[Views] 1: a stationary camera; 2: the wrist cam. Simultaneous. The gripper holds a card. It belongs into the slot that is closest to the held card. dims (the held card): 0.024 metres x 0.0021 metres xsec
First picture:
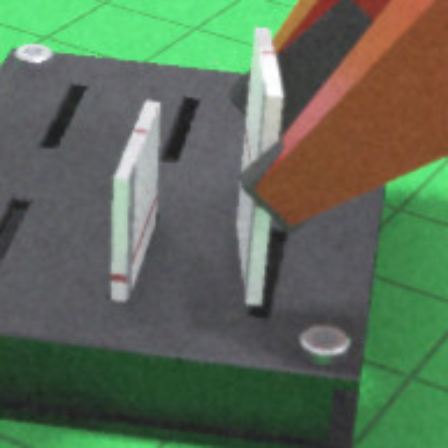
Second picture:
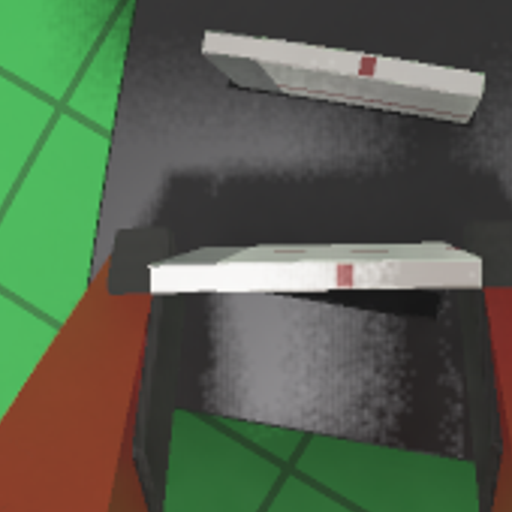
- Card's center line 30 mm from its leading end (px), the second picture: (315, 273)
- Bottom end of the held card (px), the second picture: (323, 255)
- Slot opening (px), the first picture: (269, 270)
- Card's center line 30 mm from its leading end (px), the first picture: (267, 72)
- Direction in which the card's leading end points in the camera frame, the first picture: [-0.08, 0.86, 0.51]
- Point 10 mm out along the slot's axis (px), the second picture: (311, 290)
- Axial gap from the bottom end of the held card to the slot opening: 0.0008 m
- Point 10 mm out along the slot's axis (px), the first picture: (273, 211)
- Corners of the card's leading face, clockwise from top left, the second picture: (204, 247), (443, 242), (443, 263), (205, 268)
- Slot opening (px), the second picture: (319, 285)

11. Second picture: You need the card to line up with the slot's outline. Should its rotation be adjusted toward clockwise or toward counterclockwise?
It should be adjusted toward clockwise.

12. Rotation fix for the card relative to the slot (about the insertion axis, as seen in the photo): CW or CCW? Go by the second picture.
CW
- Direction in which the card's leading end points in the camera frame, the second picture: [0.01, -0.11, 0.99]

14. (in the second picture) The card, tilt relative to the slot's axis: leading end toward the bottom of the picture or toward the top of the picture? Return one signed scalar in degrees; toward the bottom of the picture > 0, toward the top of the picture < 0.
-1

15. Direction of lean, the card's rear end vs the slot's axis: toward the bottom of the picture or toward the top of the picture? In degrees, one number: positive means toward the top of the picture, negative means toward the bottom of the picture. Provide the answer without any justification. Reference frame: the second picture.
-1
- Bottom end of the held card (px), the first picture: (248, 263)
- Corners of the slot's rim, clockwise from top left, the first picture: (270, 228), (287, 230), (267, 317), (249, 315)
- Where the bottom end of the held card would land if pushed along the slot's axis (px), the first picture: (248, 268)

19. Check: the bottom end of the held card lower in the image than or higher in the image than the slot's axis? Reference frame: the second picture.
Higher

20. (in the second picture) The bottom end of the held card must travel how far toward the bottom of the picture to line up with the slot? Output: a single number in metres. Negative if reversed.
0.0031
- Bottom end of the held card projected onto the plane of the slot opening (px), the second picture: (324, 255)

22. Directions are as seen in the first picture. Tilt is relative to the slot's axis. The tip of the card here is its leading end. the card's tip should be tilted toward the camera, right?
no

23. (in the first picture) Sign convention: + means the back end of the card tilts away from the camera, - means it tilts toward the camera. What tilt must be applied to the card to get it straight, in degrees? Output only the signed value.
-3
